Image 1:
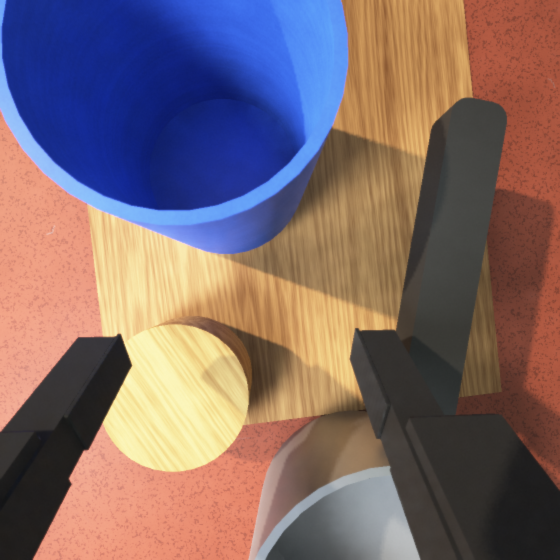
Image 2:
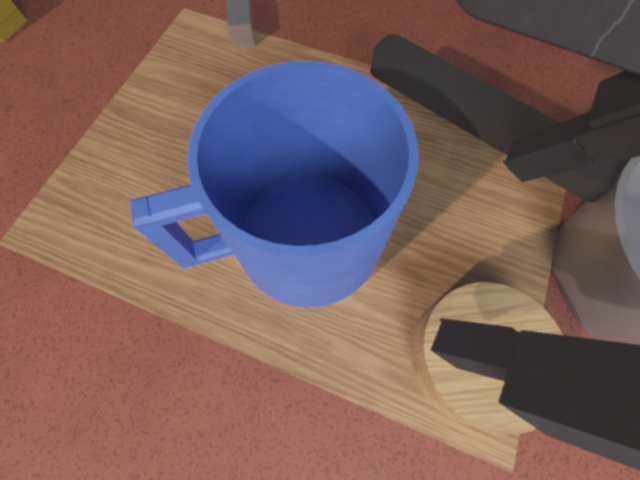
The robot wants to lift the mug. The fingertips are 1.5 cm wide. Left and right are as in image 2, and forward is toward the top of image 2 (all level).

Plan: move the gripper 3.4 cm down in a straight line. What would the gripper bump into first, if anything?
The cylinder
